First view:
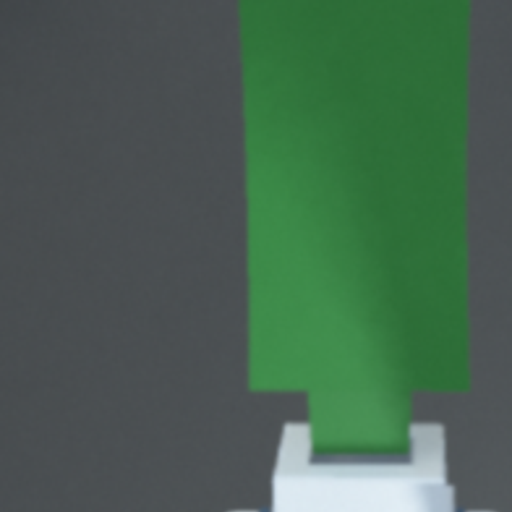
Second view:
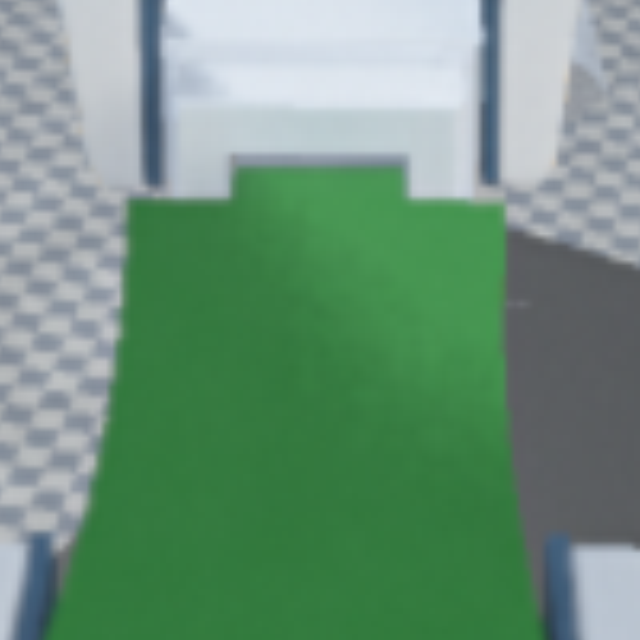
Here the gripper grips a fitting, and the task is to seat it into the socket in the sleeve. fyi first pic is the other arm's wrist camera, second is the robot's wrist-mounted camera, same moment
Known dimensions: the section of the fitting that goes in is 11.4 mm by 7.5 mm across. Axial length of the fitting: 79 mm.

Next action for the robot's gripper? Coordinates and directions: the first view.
It's lined up and straight, so slide it straight in.
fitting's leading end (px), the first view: (361, 441)
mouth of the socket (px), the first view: (361, 449)
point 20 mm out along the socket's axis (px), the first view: (359, 283)
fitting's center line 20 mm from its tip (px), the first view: (359, 272)
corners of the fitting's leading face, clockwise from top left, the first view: (317, 428), (408, 428), (408, 454), (313, 453)
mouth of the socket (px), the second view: (319, 211)
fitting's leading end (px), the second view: (319, 217)
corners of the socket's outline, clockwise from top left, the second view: (231, 155), (406, 157), (405, 267), (233, 265)
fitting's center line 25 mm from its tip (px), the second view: (312, 361)
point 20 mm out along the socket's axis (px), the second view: (313, 322)
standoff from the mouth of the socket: 1 mm
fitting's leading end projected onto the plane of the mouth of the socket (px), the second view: (319, 211)
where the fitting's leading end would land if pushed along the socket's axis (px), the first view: (361, 449)
